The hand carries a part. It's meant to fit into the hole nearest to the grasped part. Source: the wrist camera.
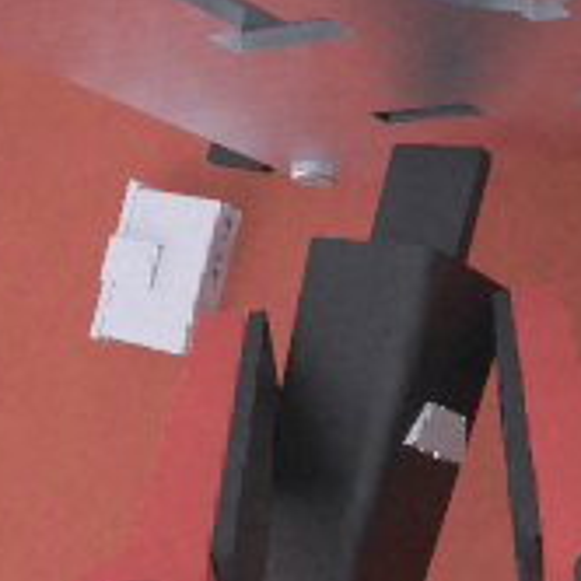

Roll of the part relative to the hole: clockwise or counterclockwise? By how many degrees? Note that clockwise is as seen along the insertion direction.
1.6° clockwise

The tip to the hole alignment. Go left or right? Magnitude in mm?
2.1 mm left

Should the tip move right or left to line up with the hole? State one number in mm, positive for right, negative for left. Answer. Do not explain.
-2.1

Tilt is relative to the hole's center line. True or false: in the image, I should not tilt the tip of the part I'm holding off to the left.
False

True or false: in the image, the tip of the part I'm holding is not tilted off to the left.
True

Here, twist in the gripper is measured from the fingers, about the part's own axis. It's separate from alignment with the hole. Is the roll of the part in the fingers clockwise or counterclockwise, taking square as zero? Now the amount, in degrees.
31.3° counterclockwise

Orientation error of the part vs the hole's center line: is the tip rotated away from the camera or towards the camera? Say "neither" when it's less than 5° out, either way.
neither

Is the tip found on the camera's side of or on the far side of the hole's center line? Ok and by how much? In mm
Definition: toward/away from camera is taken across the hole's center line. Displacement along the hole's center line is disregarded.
3.1 mm to the far side

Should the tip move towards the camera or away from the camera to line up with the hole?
Towards

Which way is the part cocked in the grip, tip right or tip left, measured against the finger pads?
Right

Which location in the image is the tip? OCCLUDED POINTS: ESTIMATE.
(442, 148)

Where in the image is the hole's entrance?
(426, 113)

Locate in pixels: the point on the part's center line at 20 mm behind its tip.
(396, 332)

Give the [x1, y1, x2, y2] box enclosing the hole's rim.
[373, 104, 481, 122]

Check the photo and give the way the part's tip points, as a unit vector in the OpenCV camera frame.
[0.24, -0.96, 0.12]

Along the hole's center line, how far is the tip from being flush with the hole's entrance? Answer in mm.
2.5 mm

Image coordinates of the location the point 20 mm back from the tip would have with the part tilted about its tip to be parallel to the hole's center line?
(420, 337)

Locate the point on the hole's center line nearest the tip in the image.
(423, 137)

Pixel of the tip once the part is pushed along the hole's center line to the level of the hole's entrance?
(445, 124)

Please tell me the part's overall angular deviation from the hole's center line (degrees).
7.2
